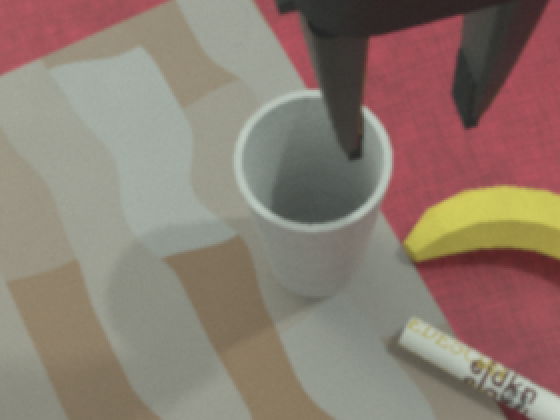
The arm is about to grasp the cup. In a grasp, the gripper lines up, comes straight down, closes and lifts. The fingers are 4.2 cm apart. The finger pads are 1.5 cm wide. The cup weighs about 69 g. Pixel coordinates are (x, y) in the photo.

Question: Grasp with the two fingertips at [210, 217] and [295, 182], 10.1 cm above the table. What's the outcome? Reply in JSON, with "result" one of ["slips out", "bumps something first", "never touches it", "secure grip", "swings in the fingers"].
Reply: {"result": "secure grip"}
